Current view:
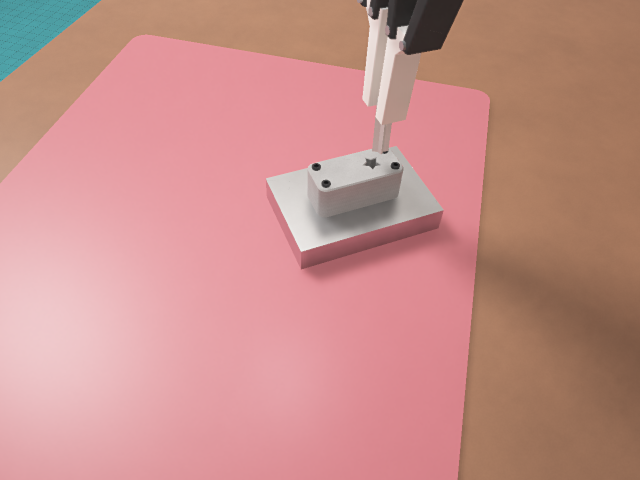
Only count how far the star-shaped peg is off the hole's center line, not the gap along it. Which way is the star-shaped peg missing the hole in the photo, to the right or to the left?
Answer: It's missing it to the right.

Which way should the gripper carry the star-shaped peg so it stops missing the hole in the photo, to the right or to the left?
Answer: It should carry it to the left.

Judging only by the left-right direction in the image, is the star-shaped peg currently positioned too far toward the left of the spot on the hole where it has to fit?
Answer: No
